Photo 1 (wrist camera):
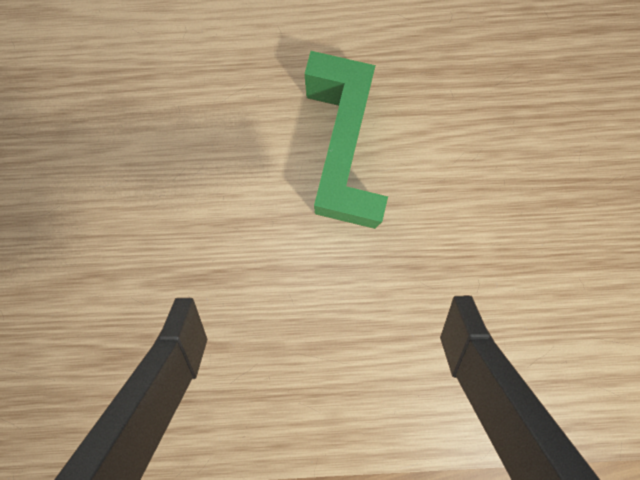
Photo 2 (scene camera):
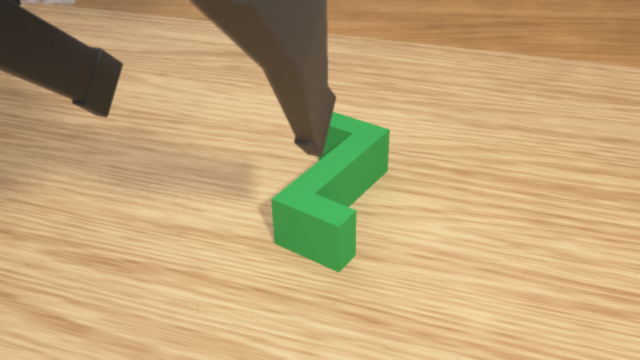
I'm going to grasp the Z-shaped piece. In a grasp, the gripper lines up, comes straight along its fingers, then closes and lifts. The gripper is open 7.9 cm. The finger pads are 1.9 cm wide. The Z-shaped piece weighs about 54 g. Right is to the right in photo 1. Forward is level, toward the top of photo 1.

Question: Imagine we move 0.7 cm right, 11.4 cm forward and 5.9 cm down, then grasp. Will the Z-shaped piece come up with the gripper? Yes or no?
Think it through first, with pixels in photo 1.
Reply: Open fingertips: (260, 84) and (411, 82)
Their height above the table: 4.8 cm
Way in: clear.
Between the pads: nothing. They close 1.8 cm short of it.
Answer: No

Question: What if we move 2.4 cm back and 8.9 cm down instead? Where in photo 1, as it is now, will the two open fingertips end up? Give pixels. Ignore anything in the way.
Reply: (253, 343) and (392, 342)

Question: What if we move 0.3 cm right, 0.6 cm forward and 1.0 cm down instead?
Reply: (220, 297) and (443, 296)
